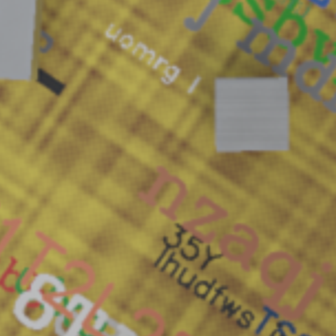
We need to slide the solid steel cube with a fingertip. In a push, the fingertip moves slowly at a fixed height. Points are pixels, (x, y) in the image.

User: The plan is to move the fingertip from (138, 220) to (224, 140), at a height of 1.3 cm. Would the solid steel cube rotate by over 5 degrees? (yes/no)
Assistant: no
